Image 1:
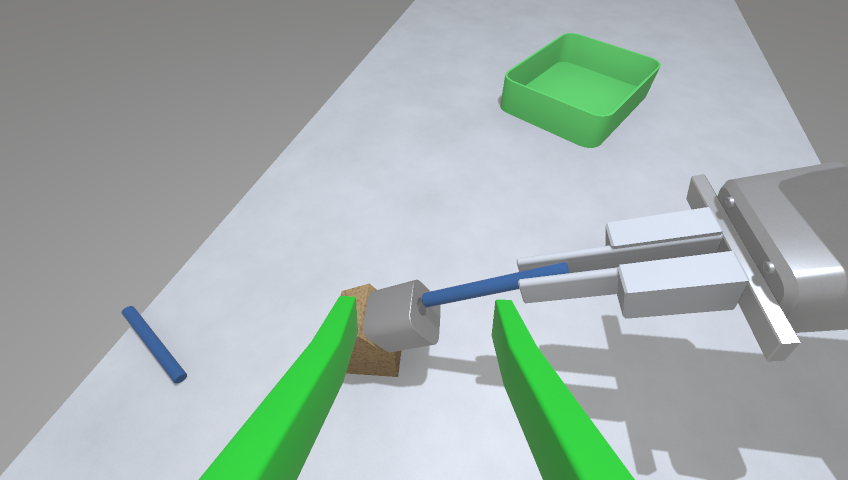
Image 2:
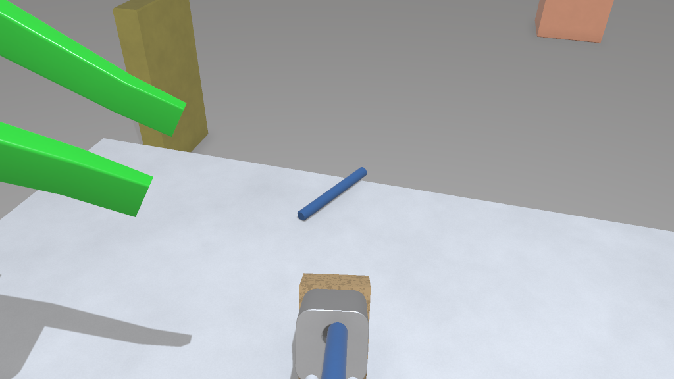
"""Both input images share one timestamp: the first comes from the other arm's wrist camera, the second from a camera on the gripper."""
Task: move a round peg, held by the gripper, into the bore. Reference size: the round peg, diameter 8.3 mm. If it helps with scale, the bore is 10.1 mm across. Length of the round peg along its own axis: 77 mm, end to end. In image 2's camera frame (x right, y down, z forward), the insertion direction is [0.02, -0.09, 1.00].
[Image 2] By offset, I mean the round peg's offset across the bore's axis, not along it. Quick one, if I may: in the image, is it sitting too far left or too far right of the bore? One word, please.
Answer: right

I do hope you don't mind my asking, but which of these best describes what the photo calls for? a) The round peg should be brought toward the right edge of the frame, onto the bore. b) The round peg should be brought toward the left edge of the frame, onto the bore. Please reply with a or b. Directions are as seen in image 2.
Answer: b

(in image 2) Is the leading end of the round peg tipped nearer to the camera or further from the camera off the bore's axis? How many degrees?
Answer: Nearer, 1°

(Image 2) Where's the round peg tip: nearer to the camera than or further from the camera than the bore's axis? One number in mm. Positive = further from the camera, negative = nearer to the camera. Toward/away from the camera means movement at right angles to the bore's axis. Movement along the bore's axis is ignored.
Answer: -3.4

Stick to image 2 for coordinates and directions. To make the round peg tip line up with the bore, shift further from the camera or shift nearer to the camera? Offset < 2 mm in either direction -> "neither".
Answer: Further
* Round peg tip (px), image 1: (424, 300)
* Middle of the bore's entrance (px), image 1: (422, 306)
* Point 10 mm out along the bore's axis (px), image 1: (437, 303)
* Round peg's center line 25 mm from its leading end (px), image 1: (466, 291)
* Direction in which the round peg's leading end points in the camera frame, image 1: [-0.88, 0.24, 0.41]
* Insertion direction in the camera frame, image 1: [-0.87, 0.26, 0.42]
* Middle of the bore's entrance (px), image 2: (334, 336)
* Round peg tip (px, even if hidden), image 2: (337, 331)
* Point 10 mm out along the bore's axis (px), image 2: (333, 345)
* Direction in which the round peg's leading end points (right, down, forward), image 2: [0.02, -0.11, 0.99]
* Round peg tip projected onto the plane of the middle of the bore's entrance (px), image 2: (337, 328)
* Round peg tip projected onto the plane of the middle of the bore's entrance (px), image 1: (419, 301)

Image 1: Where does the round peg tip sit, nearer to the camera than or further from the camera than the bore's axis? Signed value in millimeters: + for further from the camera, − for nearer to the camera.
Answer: -2.0

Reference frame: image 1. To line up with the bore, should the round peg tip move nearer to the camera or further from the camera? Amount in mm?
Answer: Further, 2.0 mm
